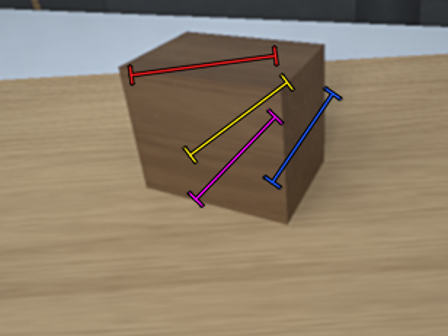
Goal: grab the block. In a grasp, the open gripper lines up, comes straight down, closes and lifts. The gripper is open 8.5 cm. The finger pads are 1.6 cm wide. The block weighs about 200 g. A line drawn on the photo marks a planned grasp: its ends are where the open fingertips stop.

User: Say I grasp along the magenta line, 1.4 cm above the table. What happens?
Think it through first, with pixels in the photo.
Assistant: Open fingertips: (195, 199) and (275, 116)
Way in: clear.
The fingers overlap it by 5.6 cm from their tips.
Width at the pads: 5.6 cm
Once gripped, the pads press on it head-on.
Weight: about 200 g
Center of mass: (232, 118), 0.3 cm horizontally from the middle of where it's gripped
The pads can hold that.
Answer: It's held firmly, and lifts cleanly.
